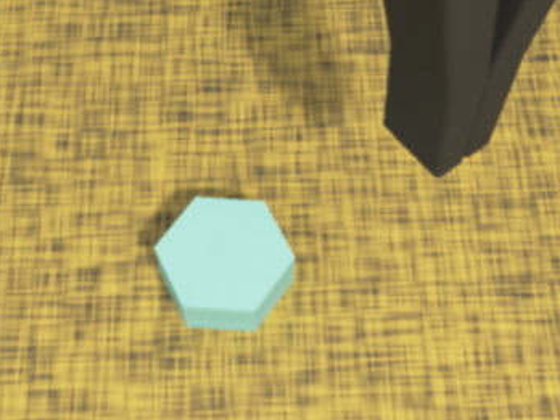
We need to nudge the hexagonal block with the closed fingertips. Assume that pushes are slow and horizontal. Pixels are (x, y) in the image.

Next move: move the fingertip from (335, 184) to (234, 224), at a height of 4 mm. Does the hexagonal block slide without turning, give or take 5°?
No
